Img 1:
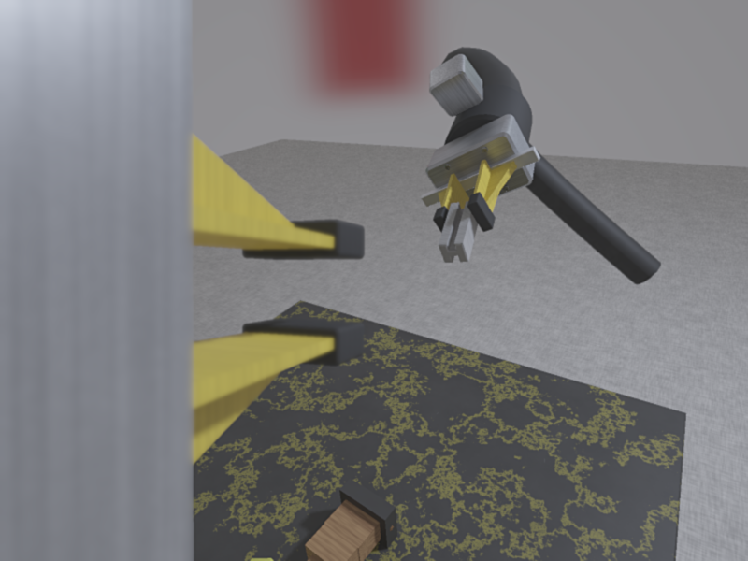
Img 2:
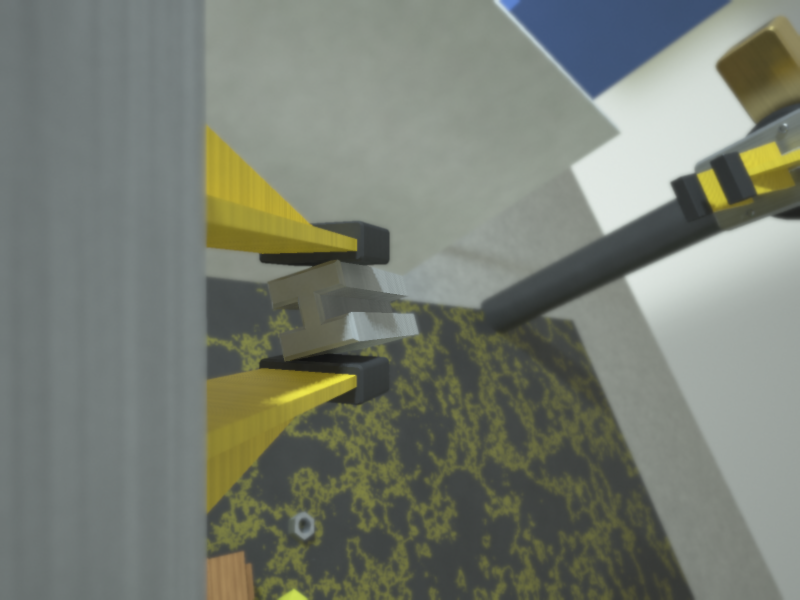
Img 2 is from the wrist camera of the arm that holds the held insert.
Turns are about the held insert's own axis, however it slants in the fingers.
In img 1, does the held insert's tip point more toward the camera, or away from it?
Toward
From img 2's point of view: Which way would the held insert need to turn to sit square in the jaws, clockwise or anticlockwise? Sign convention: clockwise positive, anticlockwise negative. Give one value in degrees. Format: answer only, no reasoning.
16
